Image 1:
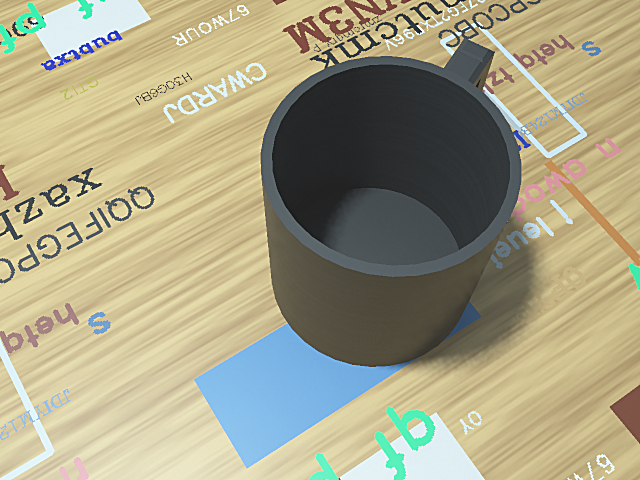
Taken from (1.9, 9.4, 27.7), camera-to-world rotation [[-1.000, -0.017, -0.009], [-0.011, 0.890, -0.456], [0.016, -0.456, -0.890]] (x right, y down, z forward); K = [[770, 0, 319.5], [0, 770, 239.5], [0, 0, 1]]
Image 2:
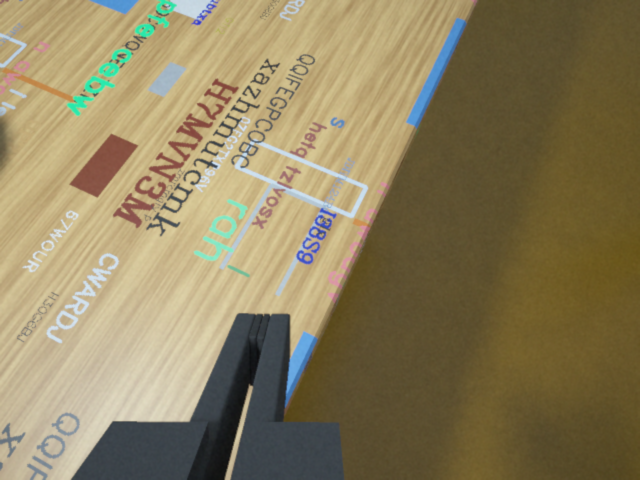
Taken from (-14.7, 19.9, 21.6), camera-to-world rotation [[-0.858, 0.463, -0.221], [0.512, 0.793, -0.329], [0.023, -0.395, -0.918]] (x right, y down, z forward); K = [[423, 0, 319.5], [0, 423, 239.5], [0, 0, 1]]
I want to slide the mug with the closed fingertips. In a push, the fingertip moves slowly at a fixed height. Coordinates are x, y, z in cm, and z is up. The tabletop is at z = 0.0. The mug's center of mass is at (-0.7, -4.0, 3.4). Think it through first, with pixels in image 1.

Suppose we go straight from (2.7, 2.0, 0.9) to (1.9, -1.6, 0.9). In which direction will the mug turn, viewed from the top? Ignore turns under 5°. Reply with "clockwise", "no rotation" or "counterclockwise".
Center of mass: (386, 218)
Path: (286, 400) to (311, 306)
Looking along the push, its line passes 2.0 cm left of the center of mass.
Pushing on the left turns it clockwise.
Answer: clockwise
